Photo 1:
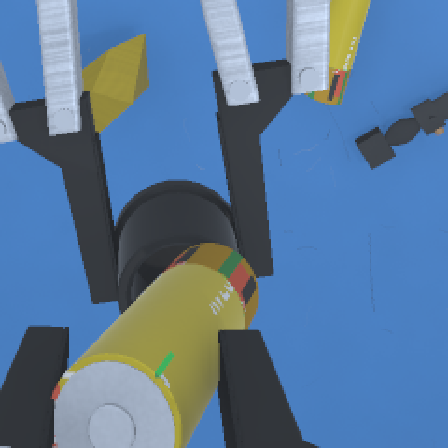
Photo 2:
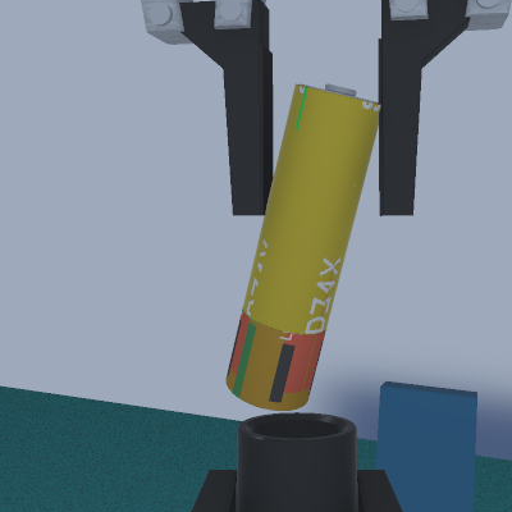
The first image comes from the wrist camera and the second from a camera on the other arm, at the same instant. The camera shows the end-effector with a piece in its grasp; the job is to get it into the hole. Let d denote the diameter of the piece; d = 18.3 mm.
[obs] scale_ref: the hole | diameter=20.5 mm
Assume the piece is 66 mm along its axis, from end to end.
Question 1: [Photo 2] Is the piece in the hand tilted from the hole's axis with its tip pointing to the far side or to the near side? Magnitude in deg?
17 deg to the far side

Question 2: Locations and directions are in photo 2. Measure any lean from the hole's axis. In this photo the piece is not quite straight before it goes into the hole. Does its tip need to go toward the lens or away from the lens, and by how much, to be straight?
Toward the lens, 17°

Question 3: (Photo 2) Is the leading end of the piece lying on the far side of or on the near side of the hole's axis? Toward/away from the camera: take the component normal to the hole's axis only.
near side

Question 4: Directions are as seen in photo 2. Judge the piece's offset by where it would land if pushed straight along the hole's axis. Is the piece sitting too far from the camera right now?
No

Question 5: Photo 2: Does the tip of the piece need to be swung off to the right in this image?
Yes.

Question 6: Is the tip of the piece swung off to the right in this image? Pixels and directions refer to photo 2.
No.
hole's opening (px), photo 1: (181, 295)
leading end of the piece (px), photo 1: (212, 290)
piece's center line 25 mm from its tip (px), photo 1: (183, 331)
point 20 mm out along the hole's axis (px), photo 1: (186, 352)
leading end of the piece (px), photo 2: (267, 389)
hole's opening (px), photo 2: (296, 425)
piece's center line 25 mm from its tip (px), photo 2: (293, 280)
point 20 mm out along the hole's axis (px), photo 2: (296, 332)
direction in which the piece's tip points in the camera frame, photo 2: [-0.23, 0.96, 0.14]
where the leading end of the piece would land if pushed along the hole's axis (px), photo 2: (266, 430)
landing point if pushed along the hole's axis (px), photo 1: (209, 269)

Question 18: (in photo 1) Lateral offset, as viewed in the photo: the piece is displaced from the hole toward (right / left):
Right
